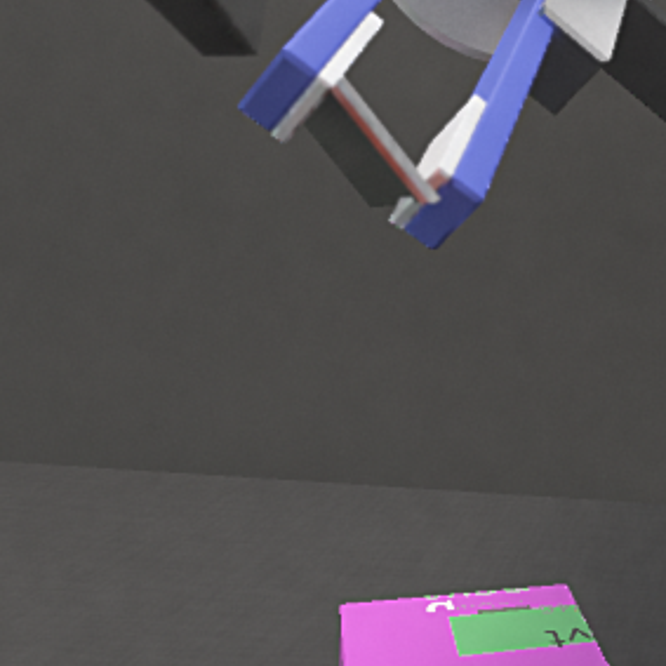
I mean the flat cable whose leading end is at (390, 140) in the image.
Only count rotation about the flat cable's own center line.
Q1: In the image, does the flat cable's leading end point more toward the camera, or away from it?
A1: toward
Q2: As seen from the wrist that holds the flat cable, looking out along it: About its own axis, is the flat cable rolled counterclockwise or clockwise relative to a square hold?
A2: counterclockwise
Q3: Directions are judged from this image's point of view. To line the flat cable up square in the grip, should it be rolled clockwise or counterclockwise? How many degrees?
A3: counterclockwise, 15°
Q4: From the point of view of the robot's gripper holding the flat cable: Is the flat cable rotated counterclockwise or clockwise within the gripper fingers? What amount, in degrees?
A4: counterclockwise, 15°
